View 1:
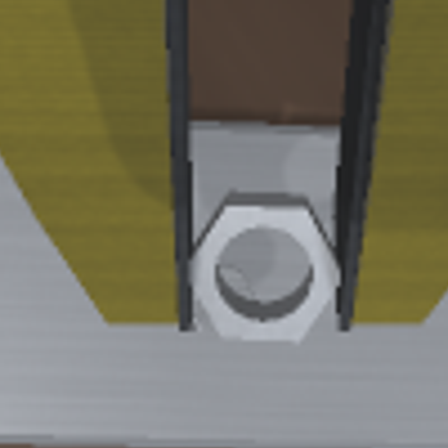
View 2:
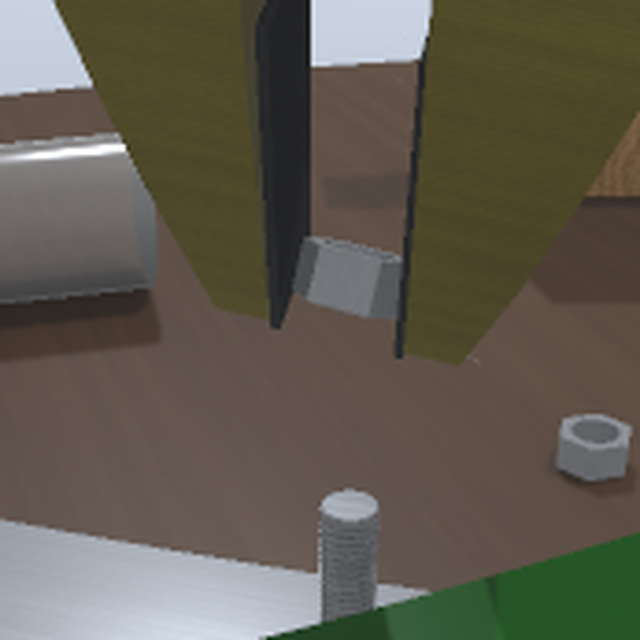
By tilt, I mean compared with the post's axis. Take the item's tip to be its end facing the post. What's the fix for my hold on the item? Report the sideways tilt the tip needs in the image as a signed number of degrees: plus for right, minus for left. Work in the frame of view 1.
-9°

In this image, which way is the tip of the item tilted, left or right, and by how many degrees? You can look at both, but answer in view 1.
Right, 9 degrees

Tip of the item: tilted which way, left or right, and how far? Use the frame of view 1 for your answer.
9° to the right

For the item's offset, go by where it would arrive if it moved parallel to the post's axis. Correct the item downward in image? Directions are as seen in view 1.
Yes

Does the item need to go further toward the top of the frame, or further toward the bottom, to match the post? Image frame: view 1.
Further toward the bottom

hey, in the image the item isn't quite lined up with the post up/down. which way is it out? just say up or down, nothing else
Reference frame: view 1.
up

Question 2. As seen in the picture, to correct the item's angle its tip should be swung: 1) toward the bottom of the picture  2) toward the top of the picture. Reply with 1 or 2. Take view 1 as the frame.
1

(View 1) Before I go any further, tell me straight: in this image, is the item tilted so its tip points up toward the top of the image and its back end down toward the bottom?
Yes
